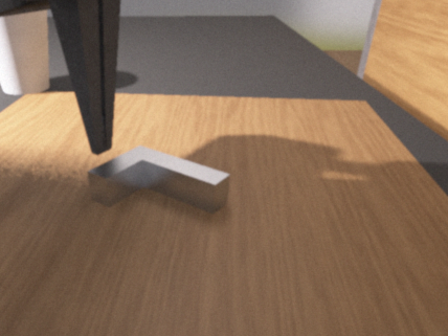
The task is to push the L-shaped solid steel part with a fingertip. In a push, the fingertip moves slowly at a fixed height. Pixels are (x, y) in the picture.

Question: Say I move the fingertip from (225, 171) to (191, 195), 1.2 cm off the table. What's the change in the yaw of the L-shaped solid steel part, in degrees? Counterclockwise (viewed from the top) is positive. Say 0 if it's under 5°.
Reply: -33
